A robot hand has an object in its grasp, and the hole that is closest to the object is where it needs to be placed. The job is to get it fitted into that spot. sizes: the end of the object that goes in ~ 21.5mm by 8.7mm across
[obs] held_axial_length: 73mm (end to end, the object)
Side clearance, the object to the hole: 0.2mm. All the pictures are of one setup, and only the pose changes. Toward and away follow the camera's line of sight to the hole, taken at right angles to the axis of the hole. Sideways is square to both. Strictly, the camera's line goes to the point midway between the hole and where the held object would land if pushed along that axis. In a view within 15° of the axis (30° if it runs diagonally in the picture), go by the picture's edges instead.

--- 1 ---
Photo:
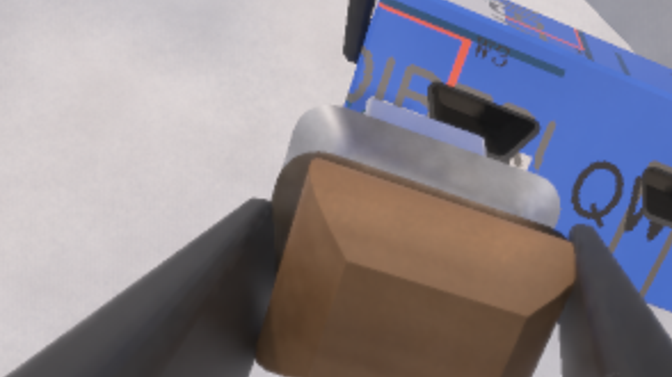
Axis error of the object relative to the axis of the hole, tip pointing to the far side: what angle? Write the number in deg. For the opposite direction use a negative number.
-1
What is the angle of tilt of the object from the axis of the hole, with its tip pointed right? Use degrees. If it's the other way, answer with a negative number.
-2
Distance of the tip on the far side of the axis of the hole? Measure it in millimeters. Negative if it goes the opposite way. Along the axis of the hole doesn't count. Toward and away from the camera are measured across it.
-5
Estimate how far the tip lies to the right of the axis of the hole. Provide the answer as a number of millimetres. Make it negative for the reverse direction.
-11
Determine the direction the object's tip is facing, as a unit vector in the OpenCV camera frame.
[-0.08, -0.53, 0.84]
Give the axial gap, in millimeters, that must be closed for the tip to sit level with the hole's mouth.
25 mm

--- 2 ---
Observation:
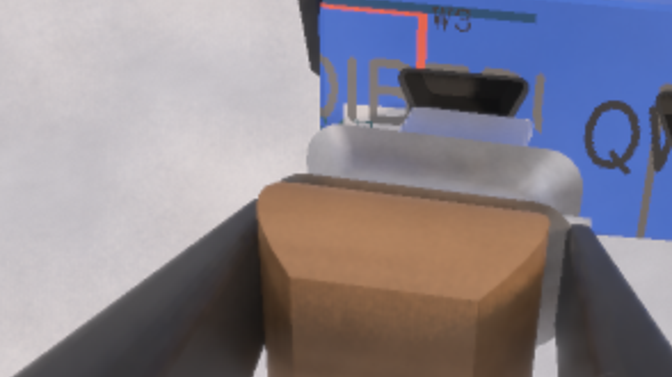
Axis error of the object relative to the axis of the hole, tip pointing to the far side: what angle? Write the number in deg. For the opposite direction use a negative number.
-3
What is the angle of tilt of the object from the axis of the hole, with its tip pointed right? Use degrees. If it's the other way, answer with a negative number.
6
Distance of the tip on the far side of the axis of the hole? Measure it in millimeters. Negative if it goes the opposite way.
3
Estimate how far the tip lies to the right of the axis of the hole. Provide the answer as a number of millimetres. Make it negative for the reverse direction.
2
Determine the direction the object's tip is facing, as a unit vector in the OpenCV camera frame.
[0.10, -0.54, 0.83]
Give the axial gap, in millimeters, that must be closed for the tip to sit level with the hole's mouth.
10 mm

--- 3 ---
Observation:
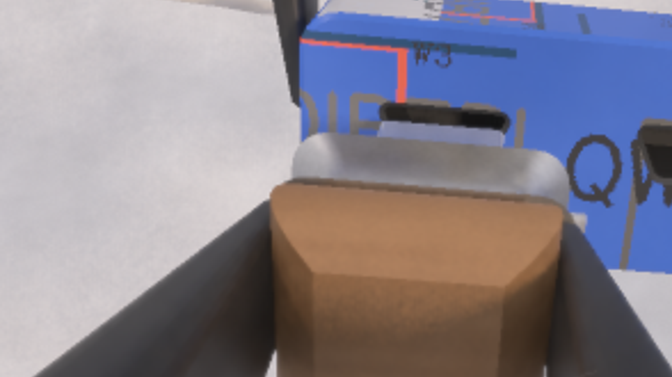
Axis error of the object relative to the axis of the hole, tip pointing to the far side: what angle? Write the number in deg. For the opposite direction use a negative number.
0
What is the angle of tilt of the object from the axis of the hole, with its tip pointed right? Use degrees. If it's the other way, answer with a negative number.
0
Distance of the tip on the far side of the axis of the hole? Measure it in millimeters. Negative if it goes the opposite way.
0
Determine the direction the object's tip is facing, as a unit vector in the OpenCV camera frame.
[-0.01, -0.51, 0.86]
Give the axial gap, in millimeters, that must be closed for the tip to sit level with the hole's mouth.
6 mm

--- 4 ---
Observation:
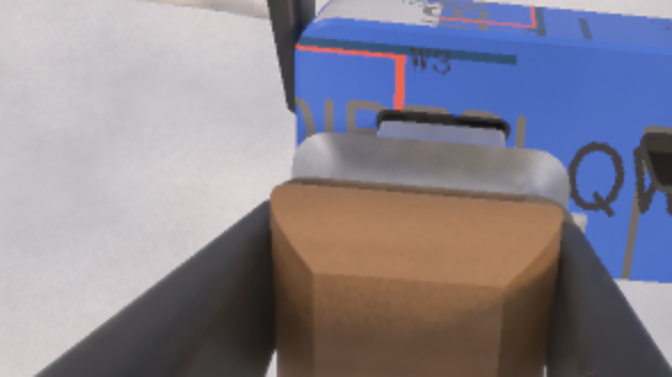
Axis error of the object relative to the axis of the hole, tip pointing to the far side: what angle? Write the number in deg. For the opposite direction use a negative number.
0
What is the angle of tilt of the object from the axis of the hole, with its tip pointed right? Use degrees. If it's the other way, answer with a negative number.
0
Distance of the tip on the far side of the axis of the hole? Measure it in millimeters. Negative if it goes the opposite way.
0
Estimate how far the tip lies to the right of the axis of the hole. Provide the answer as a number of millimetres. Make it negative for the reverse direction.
0
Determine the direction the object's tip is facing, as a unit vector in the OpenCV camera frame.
[-0.01, -0.51, 0.86]
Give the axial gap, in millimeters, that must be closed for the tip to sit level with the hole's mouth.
2 mm

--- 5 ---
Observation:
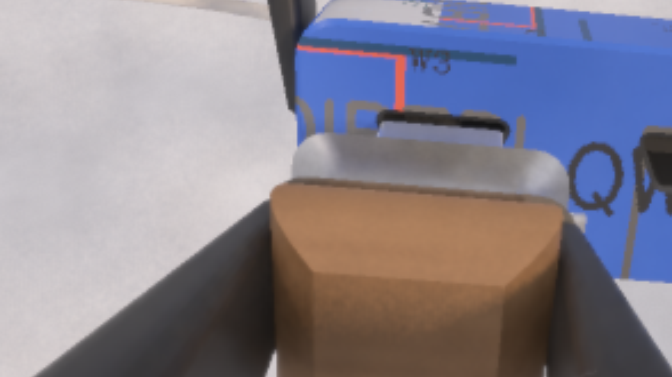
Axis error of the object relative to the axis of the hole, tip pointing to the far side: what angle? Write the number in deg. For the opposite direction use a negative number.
0
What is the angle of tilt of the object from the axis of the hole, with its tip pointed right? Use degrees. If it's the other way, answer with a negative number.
0
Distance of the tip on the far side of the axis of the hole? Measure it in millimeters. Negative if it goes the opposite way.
0
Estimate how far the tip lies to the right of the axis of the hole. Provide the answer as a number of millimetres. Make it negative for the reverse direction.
0
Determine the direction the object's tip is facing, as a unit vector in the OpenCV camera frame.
[-0.01, -0.51, 0.86]
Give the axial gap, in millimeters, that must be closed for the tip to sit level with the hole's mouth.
3 mm

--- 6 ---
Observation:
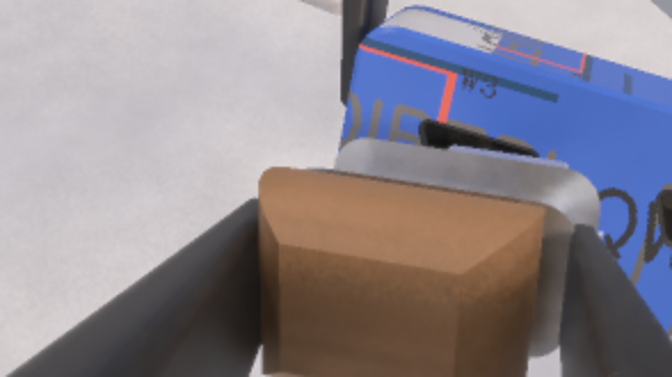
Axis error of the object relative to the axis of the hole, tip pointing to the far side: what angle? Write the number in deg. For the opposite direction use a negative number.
0
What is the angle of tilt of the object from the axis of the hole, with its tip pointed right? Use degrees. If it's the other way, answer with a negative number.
8
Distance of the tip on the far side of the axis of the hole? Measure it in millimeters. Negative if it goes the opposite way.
-4
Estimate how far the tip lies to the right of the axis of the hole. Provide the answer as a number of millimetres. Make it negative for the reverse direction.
7
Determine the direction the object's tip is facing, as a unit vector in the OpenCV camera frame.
[0.21, -0.41, 0.89]
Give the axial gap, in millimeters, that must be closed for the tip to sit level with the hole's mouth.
13 mm

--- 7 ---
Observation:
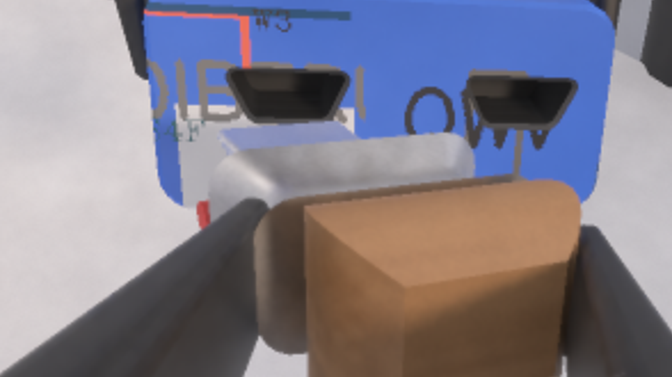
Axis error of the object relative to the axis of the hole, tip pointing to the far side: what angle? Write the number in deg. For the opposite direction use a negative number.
-1
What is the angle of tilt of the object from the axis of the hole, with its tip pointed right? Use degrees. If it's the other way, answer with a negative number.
-18
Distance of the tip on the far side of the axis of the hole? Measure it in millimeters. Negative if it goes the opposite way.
0
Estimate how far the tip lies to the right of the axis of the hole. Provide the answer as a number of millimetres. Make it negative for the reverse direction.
-3
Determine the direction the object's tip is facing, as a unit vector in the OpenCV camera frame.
[-0.51, -0.47, 0.72]
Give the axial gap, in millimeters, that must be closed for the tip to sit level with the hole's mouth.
33 mm

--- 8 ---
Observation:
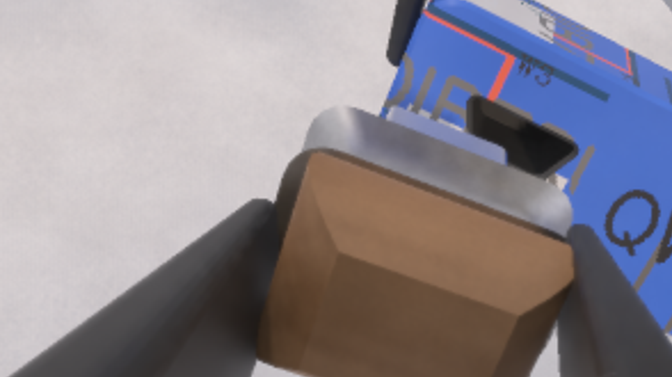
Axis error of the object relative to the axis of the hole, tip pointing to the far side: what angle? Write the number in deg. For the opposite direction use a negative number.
3
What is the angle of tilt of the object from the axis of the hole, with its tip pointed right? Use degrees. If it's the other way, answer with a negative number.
-3
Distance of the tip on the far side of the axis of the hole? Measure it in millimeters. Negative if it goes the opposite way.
-3
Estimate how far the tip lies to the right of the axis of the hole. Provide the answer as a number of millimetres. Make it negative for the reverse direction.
-13
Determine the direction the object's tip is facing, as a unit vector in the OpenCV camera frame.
[-0.01, -0.51, 0.86]
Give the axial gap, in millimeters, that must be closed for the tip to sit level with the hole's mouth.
19 mm
